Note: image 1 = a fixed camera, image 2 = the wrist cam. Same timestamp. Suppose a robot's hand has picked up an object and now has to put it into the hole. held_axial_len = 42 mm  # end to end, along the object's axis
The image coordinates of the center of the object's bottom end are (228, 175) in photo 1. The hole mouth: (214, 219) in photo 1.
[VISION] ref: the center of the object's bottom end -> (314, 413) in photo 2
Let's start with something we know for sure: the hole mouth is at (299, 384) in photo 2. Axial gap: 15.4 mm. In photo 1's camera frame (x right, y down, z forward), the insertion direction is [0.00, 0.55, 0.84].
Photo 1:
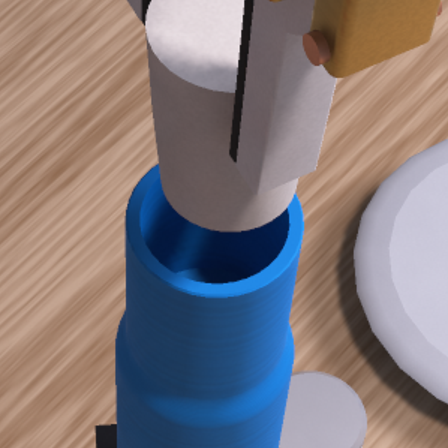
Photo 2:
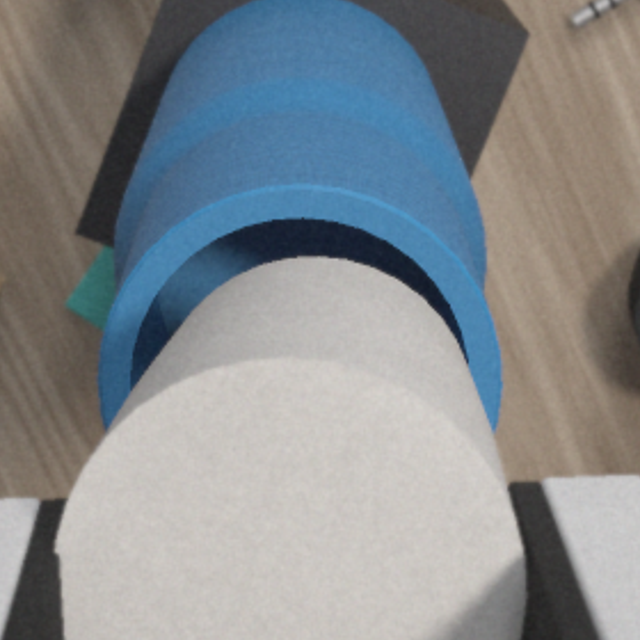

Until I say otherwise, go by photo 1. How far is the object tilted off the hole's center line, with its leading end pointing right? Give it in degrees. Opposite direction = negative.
1

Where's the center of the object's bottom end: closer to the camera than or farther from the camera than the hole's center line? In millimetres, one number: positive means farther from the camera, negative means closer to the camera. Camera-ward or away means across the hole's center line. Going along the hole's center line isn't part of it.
-0.2

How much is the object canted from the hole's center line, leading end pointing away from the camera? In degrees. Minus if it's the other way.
-2

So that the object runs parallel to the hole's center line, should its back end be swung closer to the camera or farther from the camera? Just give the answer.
closer
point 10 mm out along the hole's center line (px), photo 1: (216, 190)
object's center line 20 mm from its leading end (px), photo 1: (232, 107)
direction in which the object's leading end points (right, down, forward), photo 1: [0.02, 0.58, 0.81]
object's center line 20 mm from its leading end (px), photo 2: (303, 486)
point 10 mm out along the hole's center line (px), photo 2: (299, 415)
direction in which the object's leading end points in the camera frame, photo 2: [0.06, -0.20, 0.98]
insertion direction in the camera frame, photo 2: [0.02, -0.20, 0.98]
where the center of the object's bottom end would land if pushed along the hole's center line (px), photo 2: (313, 365)
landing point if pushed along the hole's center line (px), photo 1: (225, 221)

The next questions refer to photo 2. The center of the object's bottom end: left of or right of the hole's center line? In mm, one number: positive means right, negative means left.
1.2

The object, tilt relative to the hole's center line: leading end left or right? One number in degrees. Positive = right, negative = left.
3

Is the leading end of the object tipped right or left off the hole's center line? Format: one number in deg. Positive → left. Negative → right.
-3
